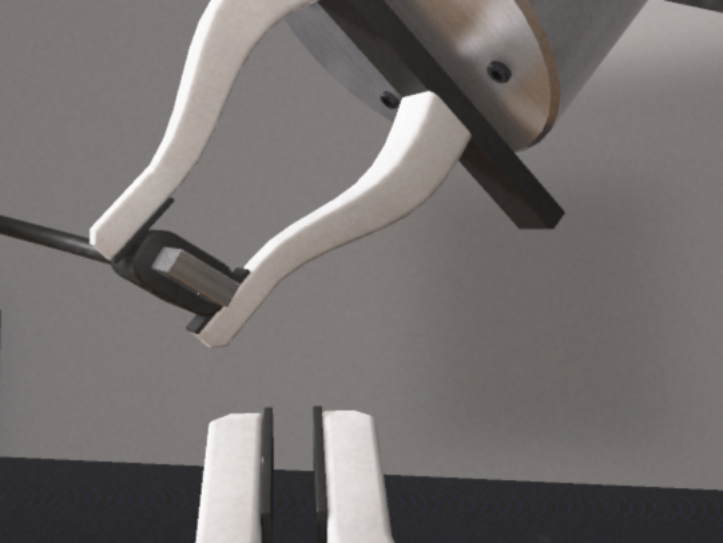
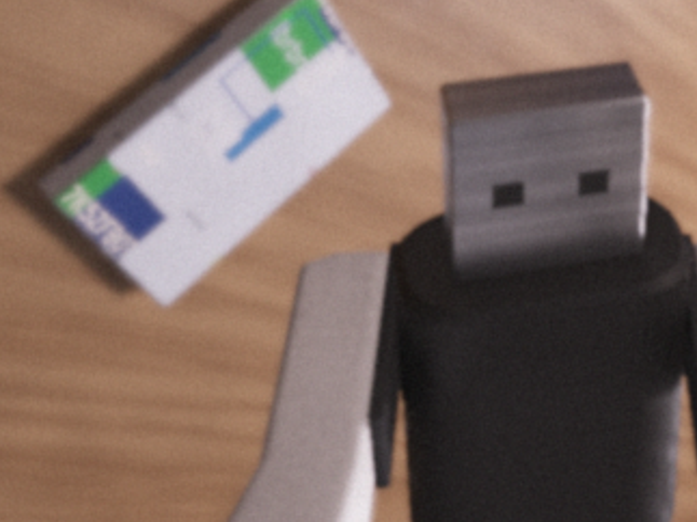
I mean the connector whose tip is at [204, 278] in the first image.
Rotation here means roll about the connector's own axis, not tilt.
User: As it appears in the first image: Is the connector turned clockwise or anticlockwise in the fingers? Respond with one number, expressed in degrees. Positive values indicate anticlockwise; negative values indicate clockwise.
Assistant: 11

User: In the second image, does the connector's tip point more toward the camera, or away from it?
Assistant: Toward

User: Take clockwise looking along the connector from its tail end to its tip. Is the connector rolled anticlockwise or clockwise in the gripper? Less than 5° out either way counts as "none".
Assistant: Clockwise

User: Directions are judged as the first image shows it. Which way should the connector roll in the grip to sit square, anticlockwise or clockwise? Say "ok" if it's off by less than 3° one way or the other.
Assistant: Clockwise

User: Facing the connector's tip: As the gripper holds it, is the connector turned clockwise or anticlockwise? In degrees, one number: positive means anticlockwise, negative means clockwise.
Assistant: 11
